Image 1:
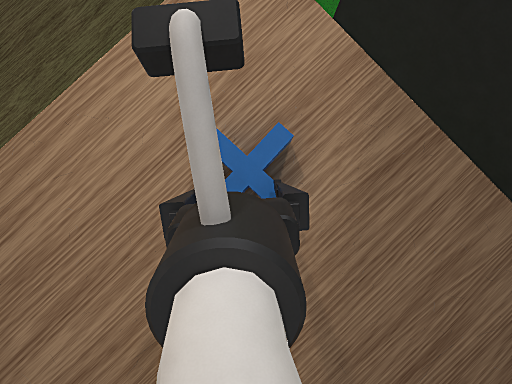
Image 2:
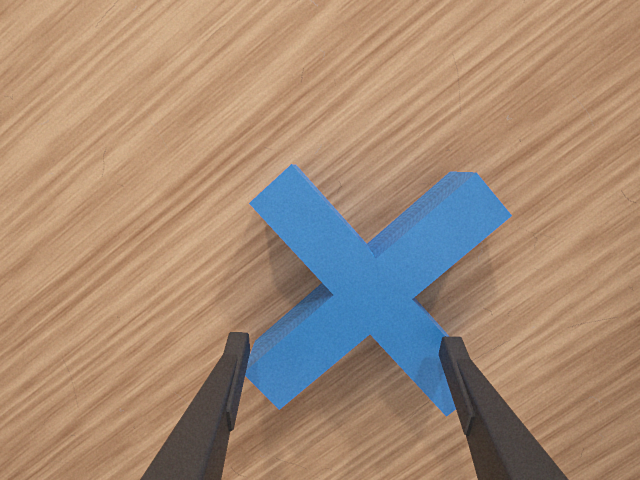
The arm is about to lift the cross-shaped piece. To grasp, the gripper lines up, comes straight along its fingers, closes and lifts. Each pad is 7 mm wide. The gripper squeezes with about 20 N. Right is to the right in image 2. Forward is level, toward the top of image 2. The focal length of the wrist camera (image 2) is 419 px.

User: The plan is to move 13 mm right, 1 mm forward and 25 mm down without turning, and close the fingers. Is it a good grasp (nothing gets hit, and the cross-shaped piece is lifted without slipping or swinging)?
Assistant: No.
